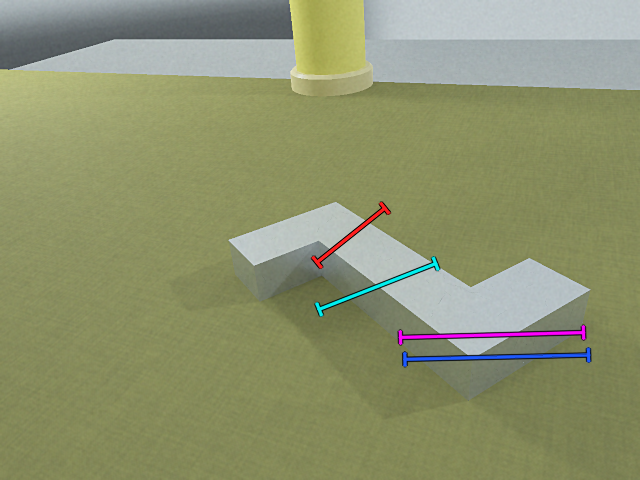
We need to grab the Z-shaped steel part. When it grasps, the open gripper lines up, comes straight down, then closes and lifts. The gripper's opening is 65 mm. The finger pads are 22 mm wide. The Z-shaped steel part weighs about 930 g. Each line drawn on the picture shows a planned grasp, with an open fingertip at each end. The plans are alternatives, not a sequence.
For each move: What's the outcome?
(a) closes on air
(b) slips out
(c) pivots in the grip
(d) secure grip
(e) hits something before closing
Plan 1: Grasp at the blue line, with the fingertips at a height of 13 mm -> b
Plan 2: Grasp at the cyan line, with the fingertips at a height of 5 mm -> d
